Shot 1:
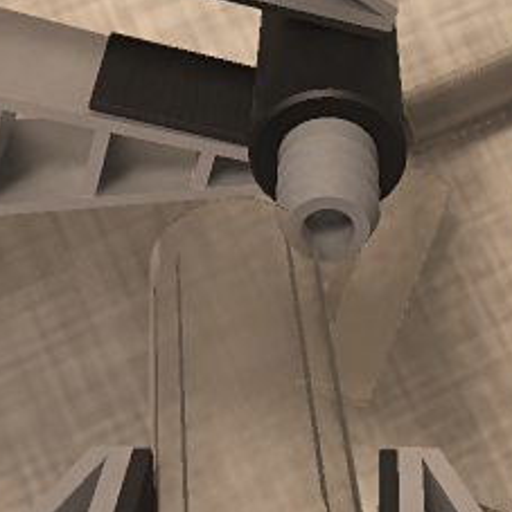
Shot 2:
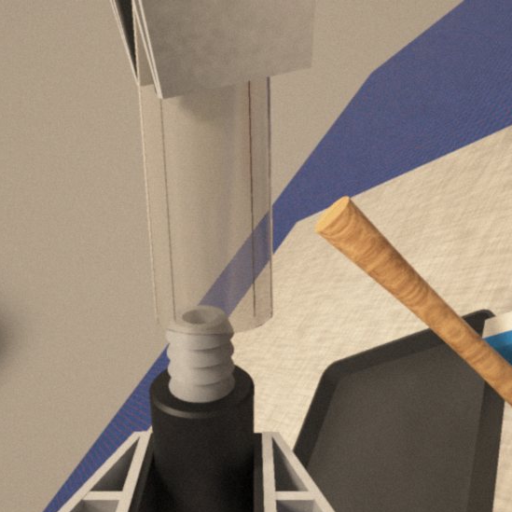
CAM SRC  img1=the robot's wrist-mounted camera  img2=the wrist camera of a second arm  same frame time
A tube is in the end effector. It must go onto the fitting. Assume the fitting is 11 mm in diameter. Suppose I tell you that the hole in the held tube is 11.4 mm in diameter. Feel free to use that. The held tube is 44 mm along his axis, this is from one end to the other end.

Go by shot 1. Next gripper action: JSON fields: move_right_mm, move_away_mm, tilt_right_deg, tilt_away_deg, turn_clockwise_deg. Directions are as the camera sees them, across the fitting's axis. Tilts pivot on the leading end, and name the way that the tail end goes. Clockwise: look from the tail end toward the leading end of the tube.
{"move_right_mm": 9.2, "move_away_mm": -1.1, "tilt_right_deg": -7, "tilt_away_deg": 0, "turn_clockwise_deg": 0}
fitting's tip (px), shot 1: (327, 229)
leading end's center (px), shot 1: (234, 262)
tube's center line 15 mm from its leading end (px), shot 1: (244, 372)
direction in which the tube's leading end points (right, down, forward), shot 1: [-0.16, -0.53, 0.83]
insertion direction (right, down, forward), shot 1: [-0.04, -0.53, 0.85]
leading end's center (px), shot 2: (214, 315)
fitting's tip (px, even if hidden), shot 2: (199, 316)
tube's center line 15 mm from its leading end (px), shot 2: (210, 208)
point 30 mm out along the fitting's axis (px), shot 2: (191, 120)
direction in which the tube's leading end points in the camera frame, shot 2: [0.02, 0.97, 0.25]
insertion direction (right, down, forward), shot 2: [0.00, 0.93, 0.37]
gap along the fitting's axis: 4.3 mm
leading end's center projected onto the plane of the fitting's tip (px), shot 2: (215, 342)
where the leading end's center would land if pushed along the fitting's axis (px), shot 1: (237, 234)
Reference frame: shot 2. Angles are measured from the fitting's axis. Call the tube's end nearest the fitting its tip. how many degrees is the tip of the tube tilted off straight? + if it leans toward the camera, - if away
+7°
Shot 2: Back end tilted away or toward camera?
away
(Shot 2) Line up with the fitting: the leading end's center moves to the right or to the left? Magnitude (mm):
2.3 mm left
